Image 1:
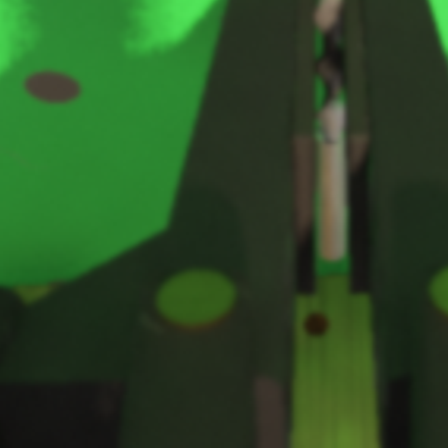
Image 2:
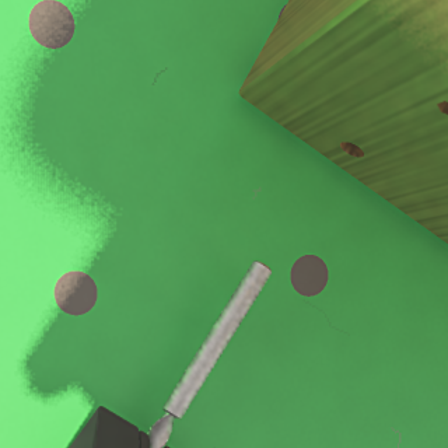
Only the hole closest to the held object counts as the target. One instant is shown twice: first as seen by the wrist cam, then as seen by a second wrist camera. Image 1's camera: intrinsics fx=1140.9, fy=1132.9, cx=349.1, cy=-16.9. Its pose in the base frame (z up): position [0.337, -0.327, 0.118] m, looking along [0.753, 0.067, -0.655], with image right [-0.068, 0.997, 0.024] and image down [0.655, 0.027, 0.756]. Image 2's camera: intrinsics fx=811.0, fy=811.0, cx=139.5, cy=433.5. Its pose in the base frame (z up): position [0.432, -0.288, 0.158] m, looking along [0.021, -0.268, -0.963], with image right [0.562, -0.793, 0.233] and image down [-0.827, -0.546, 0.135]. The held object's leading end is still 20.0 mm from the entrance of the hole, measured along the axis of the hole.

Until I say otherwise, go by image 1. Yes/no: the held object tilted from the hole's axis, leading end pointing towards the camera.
yes

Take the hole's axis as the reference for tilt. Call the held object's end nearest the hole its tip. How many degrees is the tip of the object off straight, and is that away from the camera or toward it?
4°, toward the camera
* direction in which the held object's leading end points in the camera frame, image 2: [0.53, -0.85, -0.06]
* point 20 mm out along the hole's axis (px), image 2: (282, 276)
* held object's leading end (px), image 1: (332, 250)
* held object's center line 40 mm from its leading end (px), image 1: (329, 33)
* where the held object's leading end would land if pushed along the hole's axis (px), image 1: (338, 320)
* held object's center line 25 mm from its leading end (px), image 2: (167, 419)
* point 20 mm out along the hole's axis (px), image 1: (307, 255)
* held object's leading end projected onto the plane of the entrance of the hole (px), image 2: (333, 138)

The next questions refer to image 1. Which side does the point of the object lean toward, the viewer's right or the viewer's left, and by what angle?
The viewer's left, 2°

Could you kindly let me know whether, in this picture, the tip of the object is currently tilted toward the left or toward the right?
The tip is tilted toward the left.
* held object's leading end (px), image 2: (263, 265)
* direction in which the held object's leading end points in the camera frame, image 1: [0.00, 0.70, 0.71]
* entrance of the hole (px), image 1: (316, 324)

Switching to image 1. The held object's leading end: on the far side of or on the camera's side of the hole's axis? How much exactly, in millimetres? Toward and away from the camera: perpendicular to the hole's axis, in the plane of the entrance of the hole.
far side, 0.2 mm
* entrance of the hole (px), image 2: (352, 149)

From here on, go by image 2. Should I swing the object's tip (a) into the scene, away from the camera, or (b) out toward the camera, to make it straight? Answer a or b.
a

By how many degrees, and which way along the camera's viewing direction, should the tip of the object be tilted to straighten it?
3° away from the camera
